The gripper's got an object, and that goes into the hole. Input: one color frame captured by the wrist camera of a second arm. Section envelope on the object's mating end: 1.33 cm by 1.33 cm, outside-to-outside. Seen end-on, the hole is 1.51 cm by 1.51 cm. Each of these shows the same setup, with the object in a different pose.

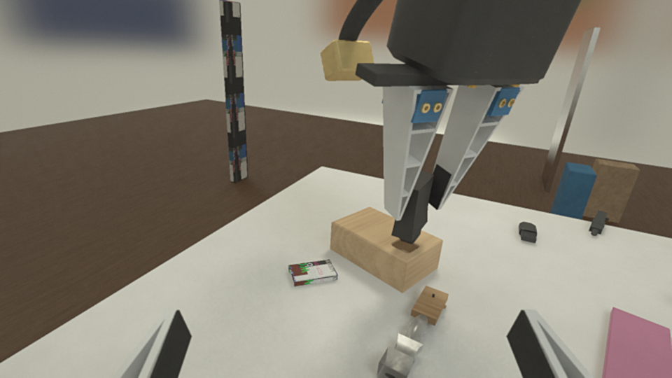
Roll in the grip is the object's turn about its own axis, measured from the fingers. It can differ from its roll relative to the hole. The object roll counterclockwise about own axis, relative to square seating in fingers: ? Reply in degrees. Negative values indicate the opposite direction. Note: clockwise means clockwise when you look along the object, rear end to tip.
27

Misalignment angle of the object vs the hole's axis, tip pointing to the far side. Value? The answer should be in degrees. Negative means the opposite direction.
3

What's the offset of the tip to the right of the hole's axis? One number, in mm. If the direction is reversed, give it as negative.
1.7
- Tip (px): (408, 239)
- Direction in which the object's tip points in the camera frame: [-0.03, 0.91, 0.42]

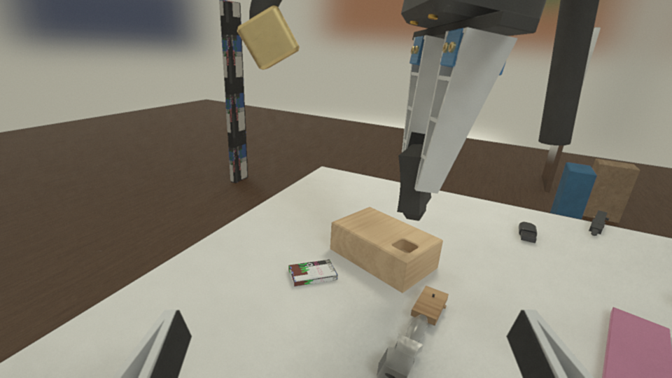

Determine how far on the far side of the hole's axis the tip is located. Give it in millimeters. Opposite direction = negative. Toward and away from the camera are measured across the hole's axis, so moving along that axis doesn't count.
-4.6

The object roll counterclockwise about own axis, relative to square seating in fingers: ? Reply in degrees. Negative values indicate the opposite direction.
-32

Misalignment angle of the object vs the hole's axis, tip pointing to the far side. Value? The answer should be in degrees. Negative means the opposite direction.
-1

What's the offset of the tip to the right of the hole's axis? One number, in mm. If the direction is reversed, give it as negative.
3.3
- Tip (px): (414, 217)
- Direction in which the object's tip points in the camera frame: [0.03, 0.94, 0.35]

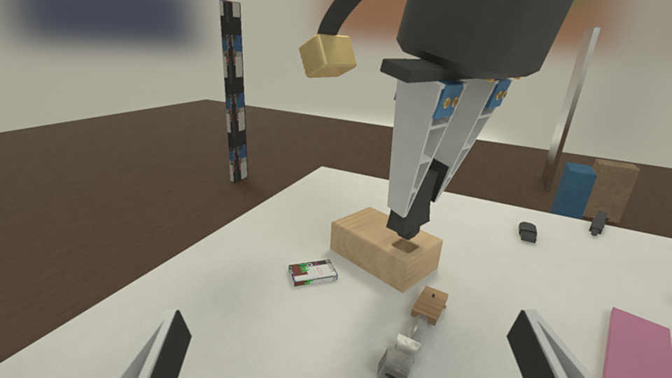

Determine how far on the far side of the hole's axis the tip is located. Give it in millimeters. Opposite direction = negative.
0.0

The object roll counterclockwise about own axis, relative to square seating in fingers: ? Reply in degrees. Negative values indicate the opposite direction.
0

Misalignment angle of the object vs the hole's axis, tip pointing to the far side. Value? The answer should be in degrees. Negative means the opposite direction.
0

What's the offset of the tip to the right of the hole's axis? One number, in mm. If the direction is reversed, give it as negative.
0.0
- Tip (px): (406, 235)
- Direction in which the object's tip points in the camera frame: [-0.05, 0.92, 0.39]
